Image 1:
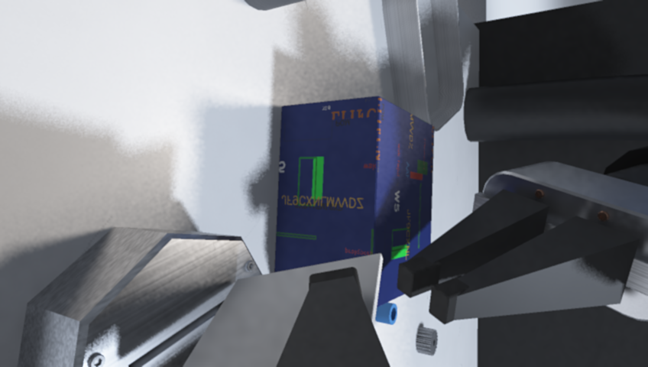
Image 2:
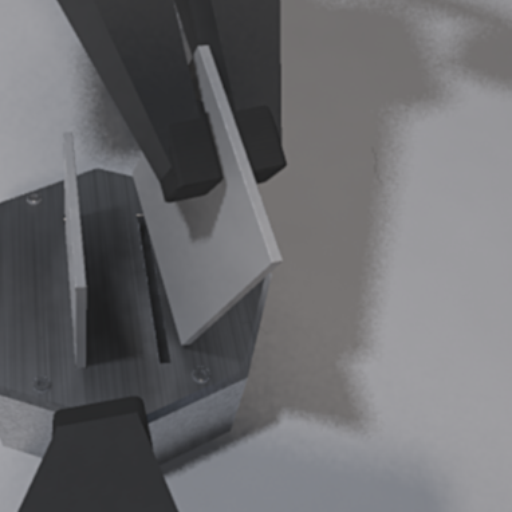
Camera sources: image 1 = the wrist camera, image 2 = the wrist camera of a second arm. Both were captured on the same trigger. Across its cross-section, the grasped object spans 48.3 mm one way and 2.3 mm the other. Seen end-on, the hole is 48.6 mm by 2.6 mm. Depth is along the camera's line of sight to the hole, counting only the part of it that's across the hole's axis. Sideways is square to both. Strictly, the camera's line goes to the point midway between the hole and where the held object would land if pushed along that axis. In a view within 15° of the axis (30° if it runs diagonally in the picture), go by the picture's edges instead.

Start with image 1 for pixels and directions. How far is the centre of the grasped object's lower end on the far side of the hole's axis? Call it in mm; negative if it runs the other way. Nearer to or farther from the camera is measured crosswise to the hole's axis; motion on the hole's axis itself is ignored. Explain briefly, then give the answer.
Image 1: leading end at (209, 328), hole at (195, 324)
Image 2: leading end at (159, 255), hole at (152, 283)
Let g be the gap along the axis, d the offset away from image 1's camera, and s the offset downward in image 1
s ≈ 0.2 mm
In image 1 it looks 4.5 mm out along the axis: 0.7 g + 0.71 d = 4.5
In image 2 it looks 7.3 mm out along the axis: 0.61 g - 0.7 d + 0.39 s = 7.3
Solving: g = 9.0 mm, d = -2.5 mm
So: -2.5

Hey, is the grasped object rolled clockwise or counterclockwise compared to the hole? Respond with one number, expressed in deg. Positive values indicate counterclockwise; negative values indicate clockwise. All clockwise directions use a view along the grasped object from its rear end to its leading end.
11

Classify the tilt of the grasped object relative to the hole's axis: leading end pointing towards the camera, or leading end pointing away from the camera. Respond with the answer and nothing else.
Towards

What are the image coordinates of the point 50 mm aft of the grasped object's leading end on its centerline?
(360, 307)

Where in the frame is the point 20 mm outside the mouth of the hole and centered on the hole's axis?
(240, 336)

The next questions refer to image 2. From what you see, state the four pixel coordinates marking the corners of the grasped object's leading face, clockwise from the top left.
(131, 173), (139, 172), (190, 344), (181, 345)

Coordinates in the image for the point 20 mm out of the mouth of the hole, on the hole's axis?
(158, 234)

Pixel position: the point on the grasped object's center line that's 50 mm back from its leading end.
(230, 158)

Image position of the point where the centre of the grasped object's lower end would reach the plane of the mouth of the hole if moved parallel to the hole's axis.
(157, 276)

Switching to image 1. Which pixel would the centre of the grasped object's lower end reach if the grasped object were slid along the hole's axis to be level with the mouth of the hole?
(189, 323)
